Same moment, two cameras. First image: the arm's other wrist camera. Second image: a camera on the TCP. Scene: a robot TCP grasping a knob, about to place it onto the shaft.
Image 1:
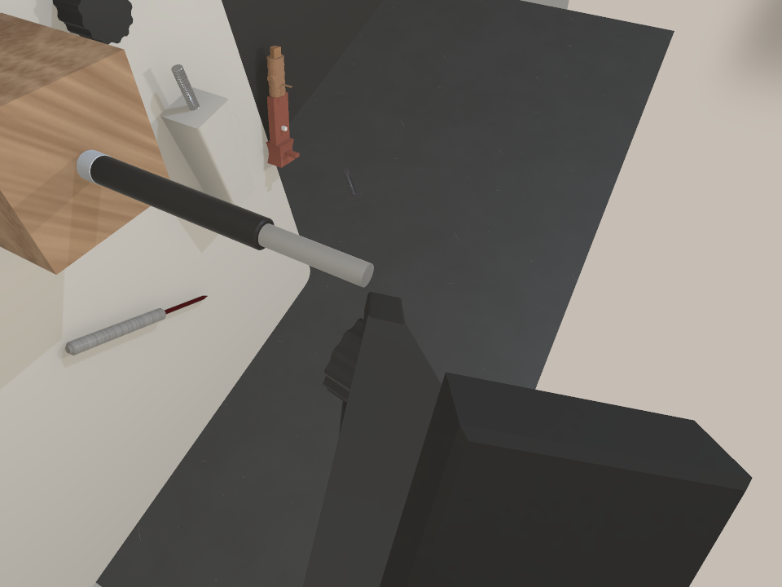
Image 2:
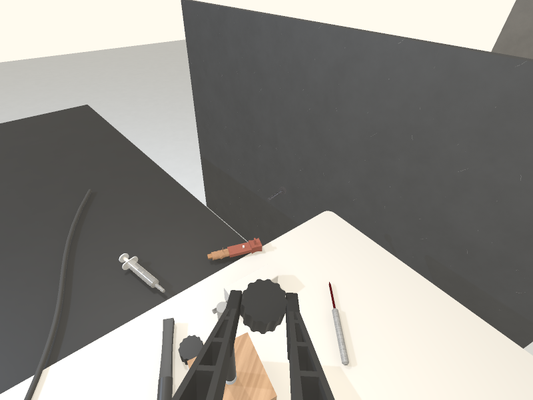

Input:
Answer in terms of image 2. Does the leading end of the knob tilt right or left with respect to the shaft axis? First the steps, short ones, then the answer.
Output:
Leading end at x=261, y=311
10 mm back along its center line: x=263, y=303
If it were straight, that would be at x=262, y=301
The difference has a component of 1.4 px right
At about 1.77 px/mm, that's 1.4 / 1.77 = 0.8 mm
Its rear end leans asin(0.8 / 10) = 5° that way, so its leading end points left
Final answer: Left

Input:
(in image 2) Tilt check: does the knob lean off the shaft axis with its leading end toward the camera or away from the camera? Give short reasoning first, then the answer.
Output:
Leading end at x=261, y=311
10 mm back along its center line: x=263, y=303
If it were straight, that would be at x=262, y=301
The difference has a component of 1.8 px toward the camera
At about 1.62 px/mm, that's 1.8 / 1.62 = 1.1 mm
Its rear end leans asin(1.1 / 10) = 6° that way, so its leading end points away from the camera
Final answer: Away

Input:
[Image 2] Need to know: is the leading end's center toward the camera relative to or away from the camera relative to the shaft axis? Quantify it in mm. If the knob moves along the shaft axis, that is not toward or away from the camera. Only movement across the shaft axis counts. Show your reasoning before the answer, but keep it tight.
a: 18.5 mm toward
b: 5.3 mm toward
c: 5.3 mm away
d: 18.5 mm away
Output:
Image 2: leading end at x=261, y=311, shaft at x=222, y=307
Image 1: leading end at x=351, y=352, shaft at x=367, y=275
Let g be the gap along the axis, d the offset away from image 2's camera, and s the offset to the right in image 2
s ≈ 23.2 mm
In image 2 it looks -6.1 mm out along the axis: 0.51 g + 0.85 d - 0.11 s = -6.1
In image 1 it looks 3.9 mm out along the axis: 0.94 g + 0.3 d + 0.16 s = 3.9
Solving: g = 1.9 mm, d = -5.3 mm
Final answer: b

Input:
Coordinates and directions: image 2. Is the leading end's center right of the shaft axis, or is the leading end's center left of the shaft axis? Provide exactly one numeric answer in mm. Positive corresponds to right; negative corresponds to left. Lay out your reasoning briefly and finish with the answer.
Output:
Leading end at x=261, y=311, shaft at x=222, y=307
Gap along the axis ≈ 1.9 mm
Pushed straight on, it lands at x=261, y=312
Its miss has a component of 39.1 px right
Scale that way ≈ 1.69 px/mm
Offset = 39.1 / 1.69 = 23.1 mm
Final answer: 23.1
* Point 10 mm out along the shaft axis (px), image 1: x=398, y=288
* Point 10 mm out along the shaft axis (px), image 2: x=221, y=297
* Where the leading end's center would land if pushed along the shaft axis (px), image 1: x=345, y=349

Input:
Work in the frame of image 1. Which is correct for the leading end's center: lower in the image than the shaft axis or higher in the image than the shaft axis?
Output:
Lower

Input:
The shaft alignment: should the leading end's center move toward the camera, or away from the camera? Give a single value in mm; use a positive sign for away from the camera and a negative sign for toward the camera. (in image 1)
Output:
-8.1

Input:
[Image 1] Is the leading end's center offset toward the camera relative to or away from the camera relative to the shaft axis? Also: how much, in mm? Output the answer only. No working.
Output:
Away, 8.1 mm
